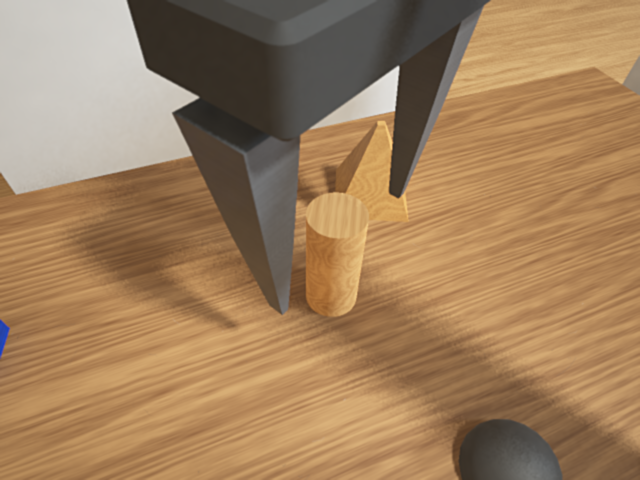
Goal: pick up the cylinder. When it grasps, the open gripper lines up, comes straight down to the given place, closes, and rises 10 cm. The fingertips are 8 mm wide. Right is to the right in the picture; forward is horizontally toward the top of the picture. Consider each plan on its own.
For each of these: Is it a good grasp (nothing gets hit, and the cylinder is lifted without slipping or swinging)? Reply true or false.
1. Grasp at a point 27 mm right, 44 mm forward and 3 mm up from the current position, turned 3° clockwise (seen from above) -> false
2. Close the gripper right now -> true
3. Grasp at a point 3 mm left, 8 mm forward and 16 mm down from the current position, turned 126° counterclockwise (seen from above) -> true
